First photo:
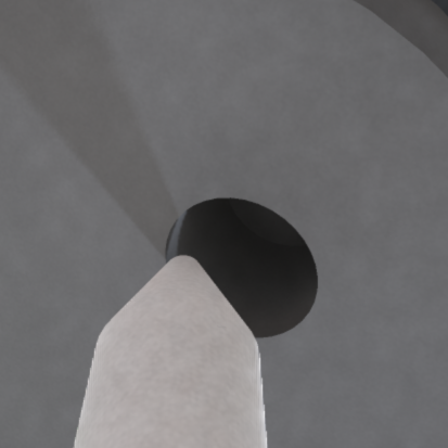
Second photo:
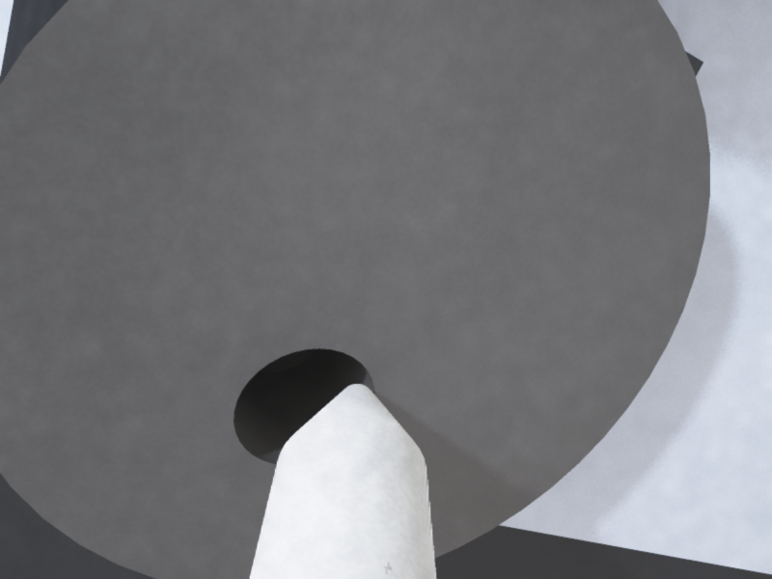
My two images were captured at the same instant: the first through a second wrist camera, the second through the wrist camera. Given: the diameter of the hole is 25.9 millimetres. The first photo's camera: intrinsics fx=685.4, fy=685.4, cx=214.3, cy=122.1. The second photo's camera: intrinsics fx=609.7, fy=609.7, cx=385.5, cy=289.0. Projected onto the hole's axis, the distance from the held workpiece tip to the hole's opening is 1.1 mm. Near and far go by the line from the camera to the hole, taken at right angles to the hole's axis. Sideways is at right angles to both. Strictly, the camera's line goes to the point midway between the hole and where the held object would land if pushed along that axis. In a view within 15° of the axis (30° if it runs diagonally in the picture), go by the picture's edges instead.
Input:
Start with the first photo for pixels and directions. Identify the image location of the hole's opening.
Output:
x=238, y=270
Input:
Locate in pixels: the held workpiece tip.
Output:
x=183, y=269
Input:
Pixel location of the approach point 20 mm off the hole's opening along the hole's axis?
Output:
x=193, y=347
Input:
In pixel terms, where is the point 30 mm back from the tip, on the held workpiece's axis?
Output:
x=173, y=416
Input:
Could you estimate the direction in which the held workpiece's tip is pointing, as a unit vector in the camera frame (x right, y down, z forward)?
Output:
[0.00, -0.42, 0.91]
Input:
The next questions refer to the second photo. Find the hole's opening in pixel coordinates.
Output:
x=307, y=409
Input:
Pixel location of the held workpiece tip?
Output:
x=357, y=397
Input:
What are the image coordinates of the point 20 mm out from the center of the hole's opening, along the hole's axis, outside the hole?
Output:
x=336, y=490
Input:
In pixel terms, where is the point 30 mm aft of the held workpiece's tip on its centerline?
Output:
x=348, y=523
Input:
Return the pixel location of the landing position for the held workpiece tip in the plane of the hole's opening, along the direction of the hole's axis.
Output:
x=355, y=393
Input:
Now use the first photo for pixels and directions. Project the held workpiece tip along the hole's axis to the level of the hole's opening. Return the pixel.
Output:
x=186, y=266
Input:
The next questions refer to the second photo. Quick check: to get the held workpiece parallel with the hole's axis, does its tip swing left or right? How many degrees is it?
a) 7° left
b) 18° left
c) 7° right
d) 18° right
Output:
b
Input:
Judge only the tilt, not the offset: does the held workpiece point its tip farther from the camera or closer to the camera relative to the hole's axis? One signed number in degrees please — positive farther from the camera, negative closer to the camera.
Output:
+9
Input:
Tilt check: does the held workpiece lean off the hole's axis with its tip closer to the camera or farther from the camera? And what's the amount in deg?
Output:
Farther, 9°
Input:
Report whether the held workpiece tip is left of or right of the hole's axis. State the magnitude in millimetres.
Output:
Right, 9 mm
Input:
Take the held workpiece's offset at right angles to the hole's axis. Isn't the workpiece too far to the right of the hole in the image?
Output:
Yes
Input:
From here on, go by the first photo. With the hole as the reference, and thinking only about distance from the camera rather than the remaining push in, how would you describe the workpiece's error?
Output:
Further from the camera than the target
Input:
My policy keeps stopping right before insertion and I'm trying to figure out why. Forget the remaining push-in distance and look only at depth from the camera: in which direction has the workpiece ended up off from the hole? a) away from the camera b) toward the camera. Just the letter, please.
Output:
a
